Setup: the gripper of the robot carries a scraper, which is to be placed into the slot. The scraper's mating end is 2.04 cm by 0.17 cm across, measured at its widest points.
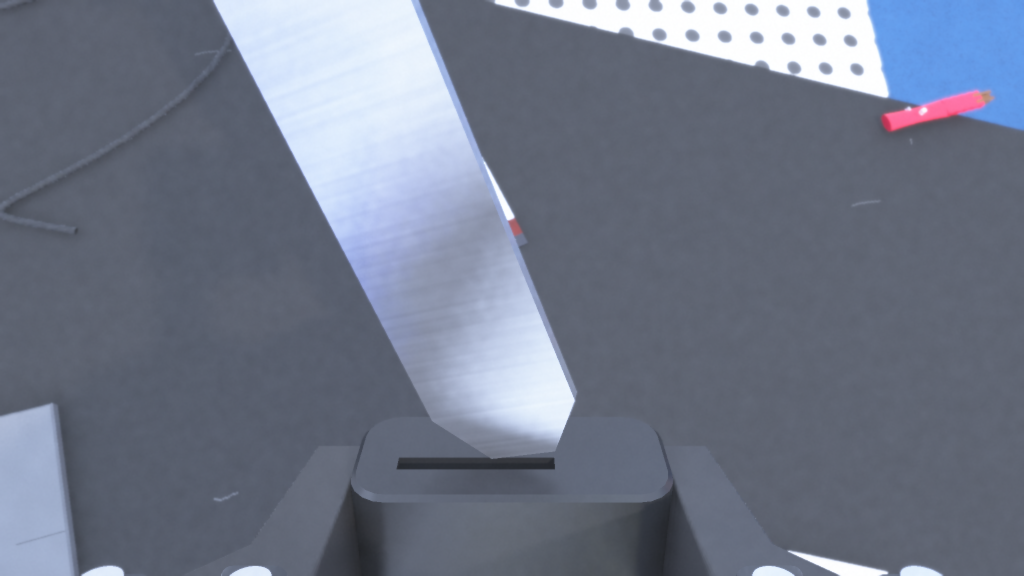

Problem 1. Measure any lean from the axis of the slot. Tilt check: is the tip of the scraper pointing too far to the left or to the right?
right

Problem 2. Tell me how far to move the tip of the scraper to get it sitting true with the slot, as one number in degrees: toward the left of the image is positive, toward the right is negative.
21°

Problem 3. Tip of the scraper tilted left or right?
Right

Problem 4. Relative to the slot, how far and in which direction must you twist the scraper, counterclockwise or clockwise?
Twist it 15° counterclockwise.

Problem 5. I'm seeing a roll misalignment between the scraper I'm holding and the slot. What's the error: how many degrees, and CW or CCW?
15° CW

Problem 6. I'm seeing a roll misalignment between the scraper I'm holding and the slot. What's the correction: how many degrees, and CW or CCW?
15° CCW

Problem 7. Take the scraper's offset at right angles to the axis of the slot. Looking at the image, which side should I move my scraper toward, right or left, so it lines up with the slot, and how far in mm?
Left, 6.4 mm

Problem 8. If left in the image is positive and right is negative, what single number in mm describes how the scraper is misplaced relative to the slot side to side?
-6.4 mm

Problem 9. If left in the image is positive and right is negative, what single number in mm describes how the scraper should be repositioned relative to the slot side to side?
+6.4 mm
